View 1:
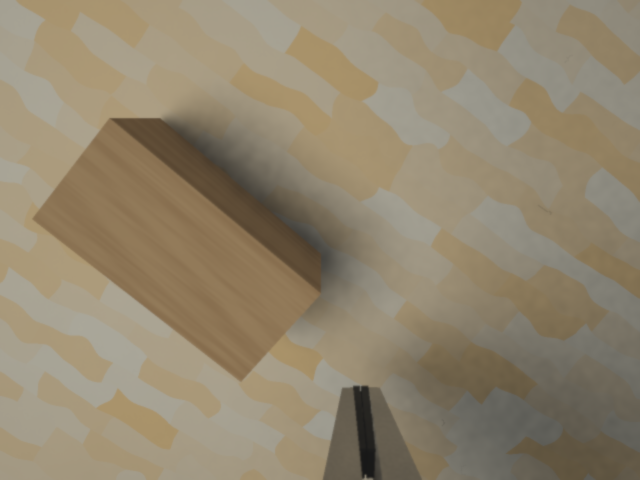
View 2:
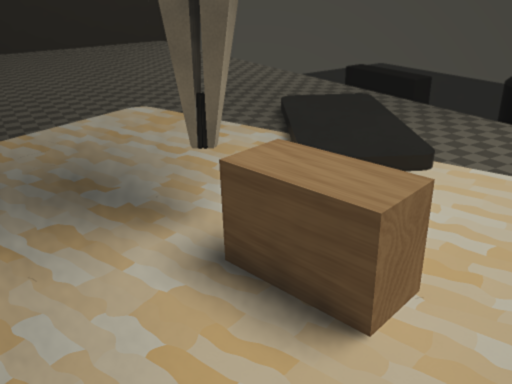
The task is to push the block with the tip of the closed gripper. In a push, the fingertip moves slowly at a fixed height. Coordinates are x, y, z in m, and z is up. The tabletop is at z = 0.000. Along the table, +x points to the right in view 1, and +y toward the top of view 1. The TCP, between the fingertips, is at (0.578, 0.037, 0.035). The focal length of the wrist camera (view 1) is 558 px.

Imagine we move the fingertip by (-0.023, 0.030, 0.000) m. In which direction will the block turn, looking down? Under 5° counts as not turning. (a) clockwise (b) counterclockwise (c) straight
b

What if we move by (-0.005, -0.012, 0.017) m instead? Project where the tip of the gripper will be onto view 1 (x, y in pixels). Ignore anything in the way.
(343, 479)

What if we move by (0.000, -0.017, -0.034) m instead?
(352, 395)

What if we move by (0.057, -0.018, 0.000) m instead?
(565, 457)

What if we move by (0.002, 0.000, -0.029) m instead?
(361, 353)

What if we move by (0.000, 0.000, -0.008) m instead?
(358, 383)
